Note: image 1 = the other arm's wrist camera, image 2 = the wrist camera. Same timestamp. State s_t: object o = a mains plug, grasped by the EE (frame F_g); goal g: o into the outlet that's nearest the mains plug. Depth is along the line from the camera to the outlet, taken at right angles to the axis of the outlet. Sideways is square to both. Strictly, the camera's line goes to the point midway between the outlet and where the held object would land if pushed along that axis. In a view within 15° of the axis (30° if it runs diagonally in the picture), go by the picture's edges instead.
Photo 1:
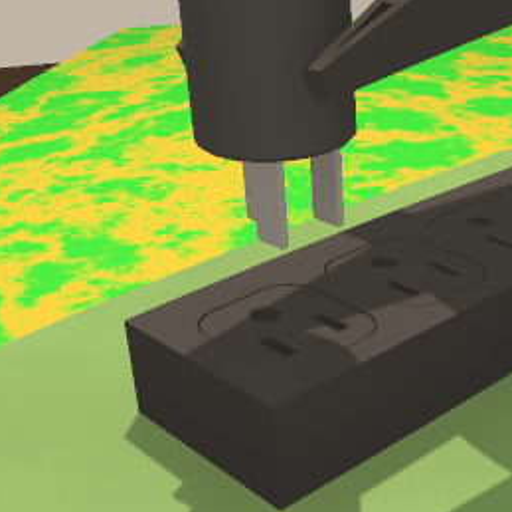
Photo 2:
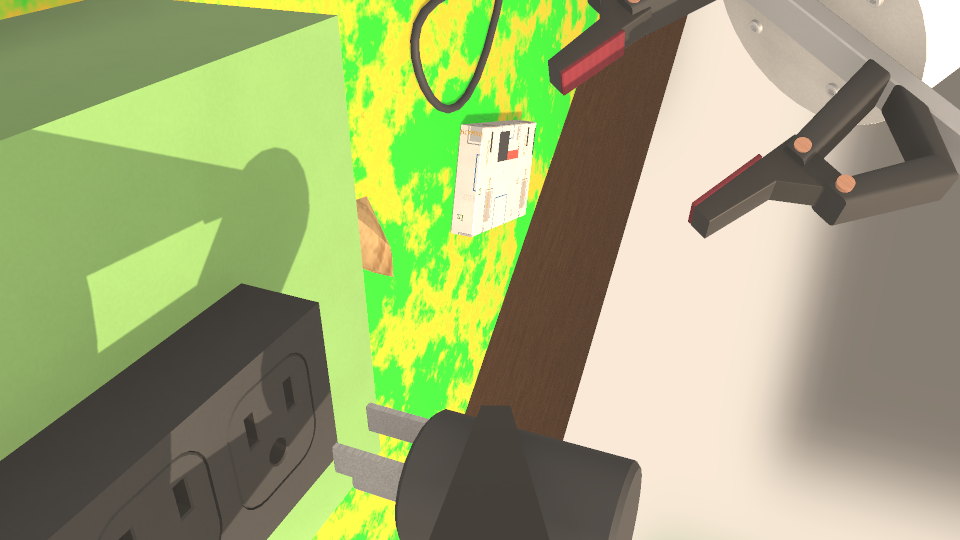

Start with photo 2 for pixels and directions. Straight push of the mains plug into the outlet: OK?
Yes. It's lined up and straight, so slide it straight in.
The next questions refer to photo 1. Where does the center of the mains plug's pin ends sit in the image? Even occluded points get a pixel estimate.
(282, 225)
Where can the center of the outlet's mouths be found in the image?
(286, 323)
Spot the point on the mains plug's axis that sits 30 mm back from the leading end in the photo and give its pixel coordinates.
(269, 57)
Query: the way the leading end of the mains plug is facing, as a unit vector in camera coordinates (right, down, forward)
[0.09, 0.80, 0.59]
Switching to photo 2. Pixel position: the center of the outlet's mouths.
(275, 430)
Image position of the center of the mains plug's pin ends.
(354, 455)
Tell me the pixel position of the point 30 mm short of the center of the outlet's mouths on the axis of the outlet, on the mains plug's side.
(400, 470)
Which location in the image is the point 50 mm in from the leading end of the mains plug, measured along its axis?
(595, 529)
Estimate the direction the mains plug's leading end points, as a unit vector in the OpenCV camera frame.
[-0.92, -0.18, 0.35]
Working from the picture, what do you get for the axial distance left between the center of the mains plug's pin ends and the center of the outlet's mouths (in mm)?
19.5 mm
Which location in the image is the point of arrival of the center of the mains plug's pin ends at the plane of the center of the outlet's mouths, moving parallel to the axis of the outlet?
(274, 429)
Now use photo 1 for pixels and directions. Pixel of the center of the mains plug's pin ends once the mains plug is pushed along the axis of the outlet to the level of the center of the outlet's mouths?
(288, 323)
